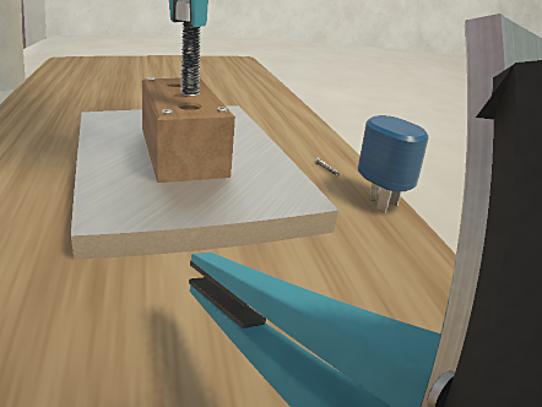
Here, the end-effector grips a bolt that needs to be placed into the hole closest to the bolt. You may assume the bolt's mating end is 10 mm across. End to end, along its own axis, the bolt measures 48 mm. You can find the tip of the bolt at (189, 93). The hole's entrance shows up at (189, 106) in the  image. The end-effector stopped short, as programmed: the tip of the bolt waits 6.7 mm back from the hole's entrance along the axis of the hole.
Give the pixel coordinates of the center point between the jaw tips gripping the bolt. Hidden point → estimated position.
(187, 23)

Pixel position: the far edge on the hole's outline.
(189, 103)

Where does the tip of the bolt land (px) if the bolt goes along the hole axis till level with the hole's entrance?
(189, 106)
